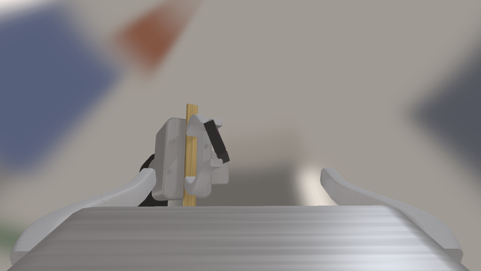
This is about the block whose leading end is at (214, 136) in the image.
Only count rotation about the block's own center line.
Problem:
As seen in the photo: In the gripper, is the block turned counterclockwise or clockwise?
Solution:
counterclockwise
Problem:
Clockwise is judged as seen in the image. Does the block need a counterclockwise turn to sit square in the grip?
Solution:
no
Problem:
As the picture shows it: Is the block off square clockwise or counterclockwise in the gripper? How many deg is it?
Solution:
counterclockwise, 21°
